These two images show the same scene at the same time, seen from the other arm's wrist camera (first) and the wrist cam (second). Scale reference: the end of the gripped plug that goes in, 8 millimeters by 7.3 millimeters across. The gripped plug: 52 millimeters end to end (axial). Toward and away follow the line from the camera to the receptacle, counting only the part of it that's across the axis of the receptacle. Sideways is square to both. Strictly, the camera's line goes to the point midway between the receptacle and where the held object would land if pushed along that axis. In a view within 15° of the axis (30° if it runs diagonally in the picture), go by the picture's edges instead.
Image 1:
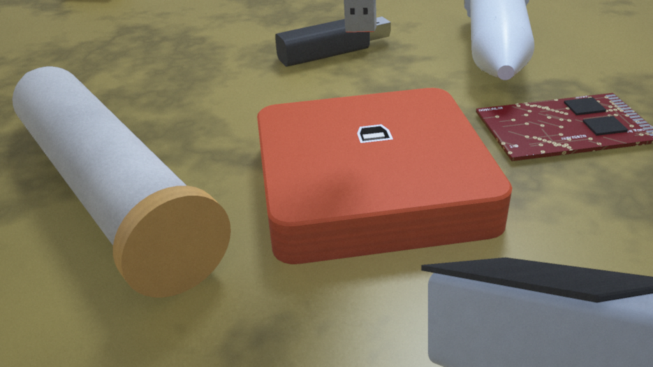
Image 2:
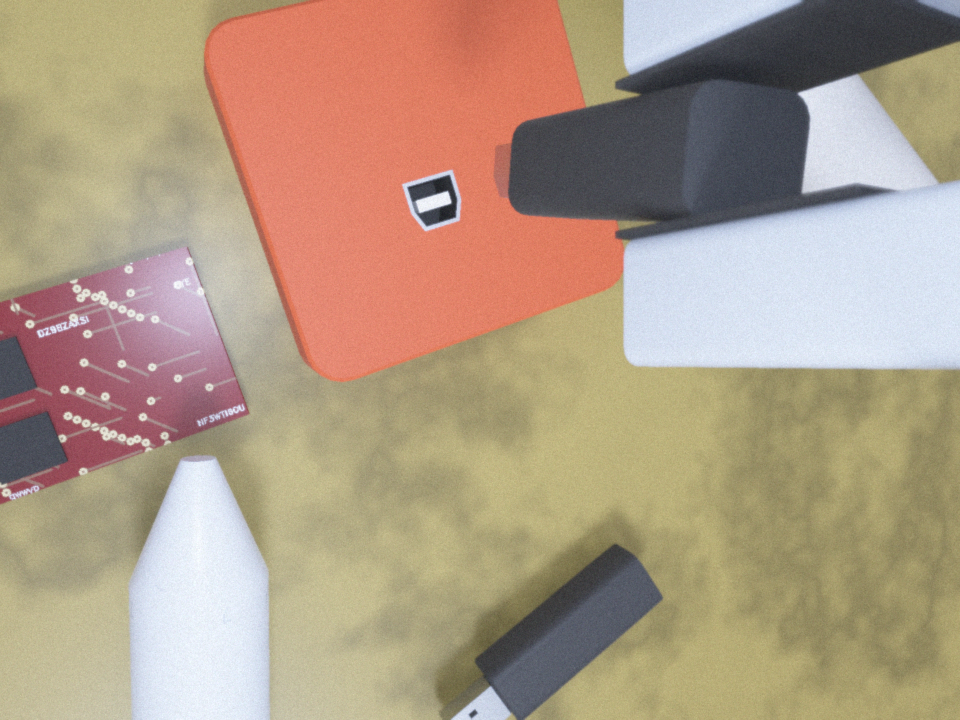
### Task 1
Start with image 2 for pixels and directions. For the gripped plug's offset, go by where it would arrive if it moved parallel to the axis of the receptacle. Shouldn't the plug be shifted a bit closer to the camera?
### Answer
Yes
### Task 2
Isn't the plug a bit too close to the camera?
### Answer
No
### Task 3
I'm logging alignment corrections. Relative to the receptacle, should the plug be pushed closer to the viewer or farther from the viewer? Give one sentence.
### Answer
It should be pushed closer to the viewer.
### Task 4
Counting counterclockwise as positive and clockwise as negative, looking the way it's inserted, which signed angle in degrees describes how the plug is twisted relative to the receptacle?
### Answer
-20°
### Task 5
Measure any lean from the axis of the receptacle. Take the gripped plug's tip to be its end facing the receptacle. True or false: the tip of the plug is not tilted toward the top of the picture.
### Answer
False
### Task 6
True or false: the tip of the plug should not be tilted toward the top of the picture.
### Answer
True
